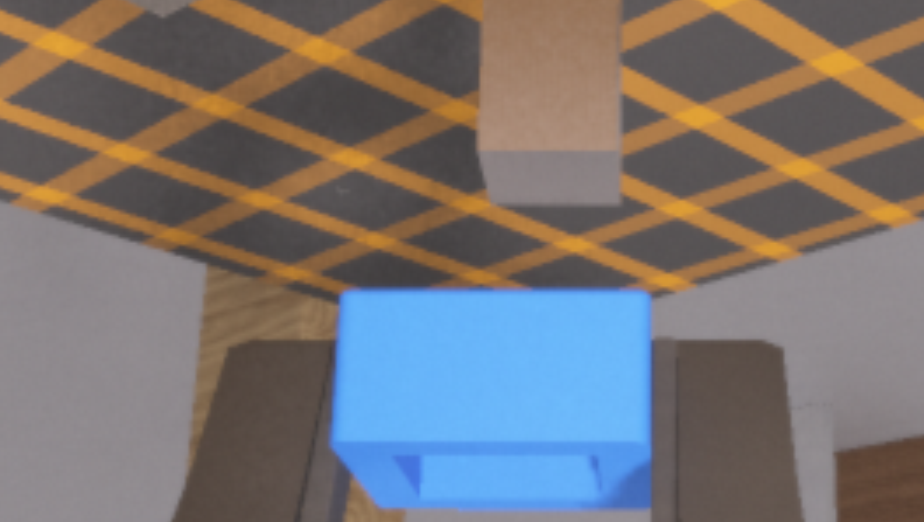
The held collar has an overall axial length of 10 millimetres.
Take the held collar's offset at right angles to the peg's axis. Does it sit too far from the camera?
No.
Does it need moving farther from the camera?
Yes.
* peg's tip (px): [551, 178]
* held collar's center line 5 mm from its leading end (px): [505, 408]
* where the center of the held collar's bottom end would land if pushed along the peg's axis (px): [514, 137]
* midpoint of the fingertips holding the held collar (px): [507, 357]
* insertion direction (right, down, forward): [0.01, -0.95, 0.32]
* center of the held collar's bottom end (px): [507, 336]
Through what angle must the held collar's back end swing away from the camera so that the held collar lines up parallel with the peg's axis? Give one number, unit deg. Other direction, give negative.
0
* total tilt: 0°
